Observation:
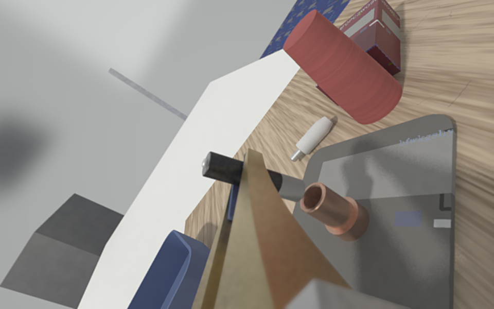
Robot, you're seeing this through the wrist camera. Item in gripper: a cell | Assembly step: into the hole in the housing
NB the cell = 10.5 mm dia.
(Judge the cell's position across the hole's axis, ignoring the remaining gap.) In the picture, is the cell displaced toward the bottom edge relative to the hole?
Yes

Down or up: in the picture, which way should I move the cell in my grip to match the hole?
up

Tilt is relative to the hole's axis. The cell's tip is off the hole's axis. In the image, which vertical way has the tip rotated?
Up

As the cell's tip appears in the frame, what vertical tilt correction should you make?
Tip tilted down

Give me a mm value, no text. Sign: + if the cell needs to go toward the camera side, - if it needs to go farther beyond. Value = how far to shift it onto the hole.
2
